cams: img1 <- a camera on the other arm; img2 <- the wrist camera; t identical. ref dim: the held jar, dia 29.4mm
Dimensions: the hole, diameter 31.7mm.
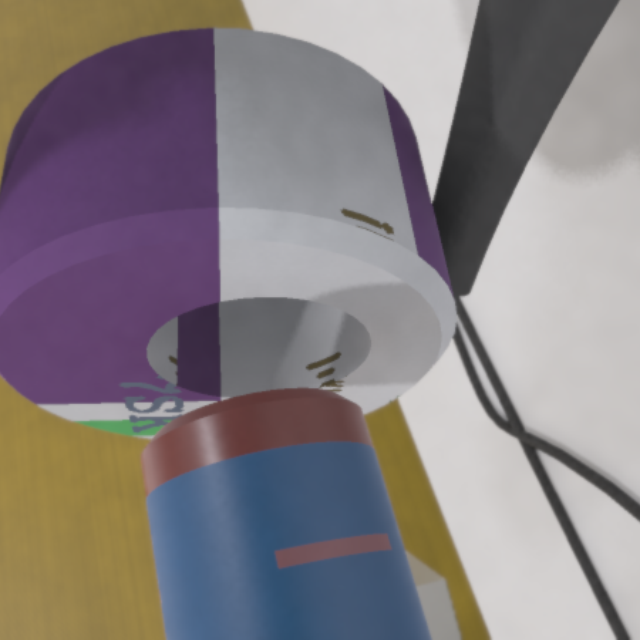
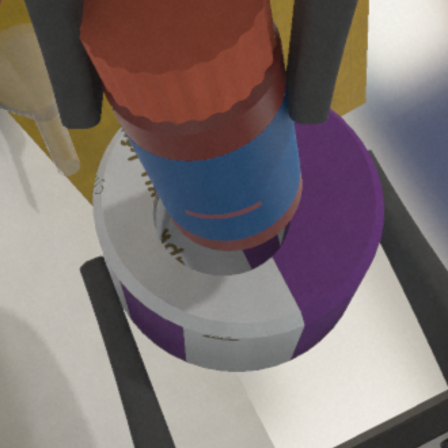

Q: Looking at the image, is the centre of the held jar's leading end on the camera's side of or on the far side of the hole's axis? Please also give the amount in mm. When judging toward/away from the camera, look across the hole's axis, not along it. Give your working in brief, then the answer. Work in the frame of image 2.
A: Image 2: leading end at (234, 190), hole at (221, 209)
Image 1: leading end at (249, 424), hole at (258, 354)
Let g be the gap along the axis, d the offset away from image 2's camera, and s the offset to the right in image 2
s ≈ 2.4 mm
In image 2 it looks 4.3 mm out along the axis: 0.44 g + 0.9 d - 0.02 s = 4.3
In image 1 it looks 9.1 mm out along the axis: 0.9 g + 0.38 d - 0.24 s = 9.1
Solving: g = 11.0 mm, d = -0.5 mm
Answer: 0.5 mm to the camera's side
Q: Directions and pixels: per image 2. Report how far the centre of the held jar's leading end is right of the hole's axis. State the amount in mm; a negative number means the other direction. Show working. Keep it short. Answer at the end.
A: Leading end at (234, 190), hole at (221, 209)
Gap along the axis ≈ 11.1 mm
Pushed straight in, it lands at (232, 212)
Its miss has a component of 10.6 px right
Scale that way ≈ 4.36 px/mm
Offset = 10.6 / 4.36 = 2.4 mm
Answer: 2.4
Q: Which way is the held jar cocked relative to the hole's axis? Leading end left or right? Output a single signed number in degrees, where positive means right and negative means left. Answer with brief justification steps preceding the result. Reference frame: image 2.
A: Leading end at (234, 190)
50 mm back along its center line: (185, 43)
If it were straight, that would be at (245, 39)
The difference has a component of 60.6 px left
At about 6.47 px/mm, that's 60.6 / 6.47 = 9.4 mm
Its rear end leans asin(9.4 / 50) = 11° that way, so its leading end points right
Answer: 11
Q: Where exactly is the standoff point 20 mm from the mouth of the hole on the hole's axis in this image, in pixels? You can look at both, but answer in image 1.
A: (266, 496)
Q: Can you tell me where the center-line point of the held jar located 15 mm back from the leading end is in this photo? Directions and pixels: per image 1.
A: (275, 542)
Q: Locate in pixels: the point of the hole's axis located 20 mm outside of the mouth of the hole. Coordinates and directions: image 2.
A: (223, 166)
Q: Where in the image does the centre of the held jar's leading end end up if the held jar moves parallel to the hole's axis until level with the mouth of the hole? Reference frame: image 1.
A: (245, 349)
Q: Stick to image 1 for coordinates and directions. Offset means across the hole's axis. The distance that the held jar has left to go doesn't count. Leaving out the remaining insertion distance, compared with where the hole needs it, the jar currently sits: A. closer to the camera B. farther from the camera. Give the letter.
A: A
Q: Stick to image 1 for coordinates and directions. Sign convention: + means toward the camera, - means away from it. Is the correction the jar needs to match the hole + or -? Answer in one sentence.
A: The correction is -.
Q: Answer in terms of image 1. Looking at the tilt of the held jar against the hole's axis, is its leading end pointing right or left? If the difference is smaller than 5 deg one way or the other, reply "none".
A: Left
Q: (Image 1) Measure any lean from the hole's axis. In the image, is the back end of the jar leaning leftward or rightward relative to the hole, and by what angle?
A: Rightward, 10°
